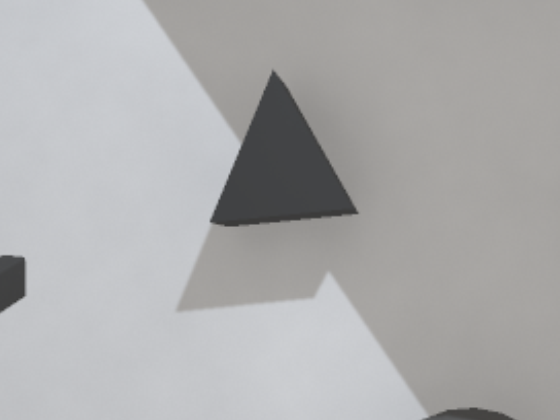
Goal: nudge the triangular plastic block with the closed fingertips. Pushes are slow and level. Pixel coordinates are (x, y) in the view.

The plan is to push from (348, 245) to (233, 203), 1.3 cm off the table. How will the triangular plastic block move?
It slides, and turns clockwise by about 15° (seen from above).
